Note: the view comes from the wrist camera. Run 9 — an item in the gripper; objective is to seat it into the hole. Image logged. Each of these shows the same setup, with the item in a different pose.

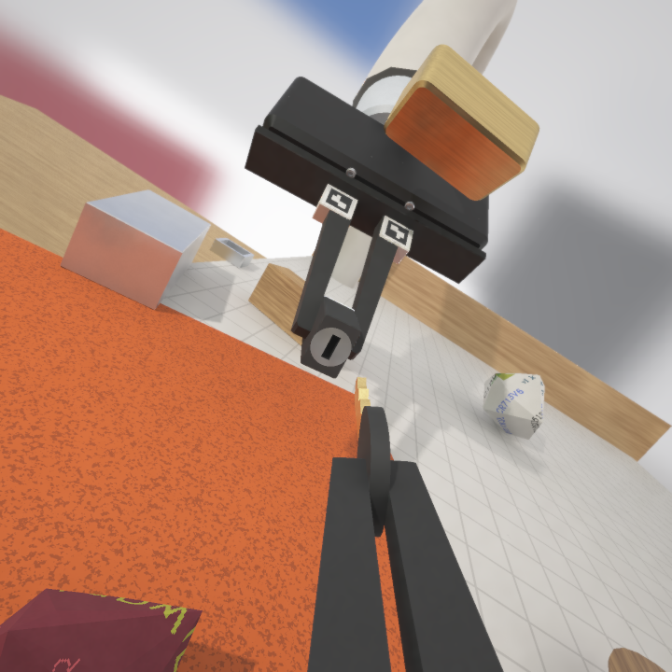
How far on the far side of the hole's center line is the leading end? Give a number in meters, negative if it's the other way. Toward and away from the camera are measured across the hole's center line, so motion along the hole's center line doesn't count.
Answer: 0.0029
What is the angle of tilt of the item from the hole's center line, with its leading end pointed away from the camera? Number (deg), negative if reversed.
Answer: -1.6
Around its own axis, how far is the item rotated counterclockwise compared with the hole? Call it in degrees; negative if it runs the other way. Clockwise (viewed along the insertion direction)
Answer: 23.1

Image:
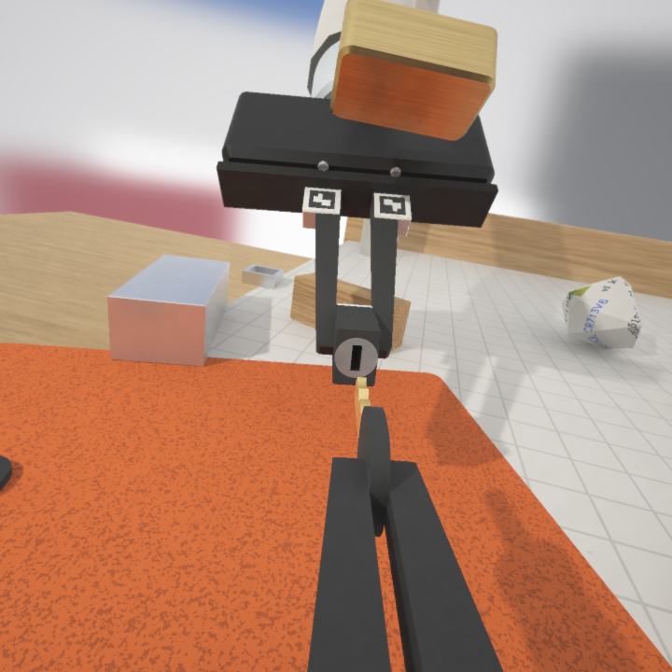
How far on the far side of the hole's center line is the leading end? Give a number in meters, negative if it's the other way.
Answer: 0.0000
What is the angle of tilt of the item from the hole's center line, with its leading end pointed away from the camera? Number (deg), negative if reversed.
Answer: 0.0
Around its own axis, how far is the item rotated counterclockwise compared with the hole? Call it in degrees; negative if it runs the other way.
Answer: 0.0
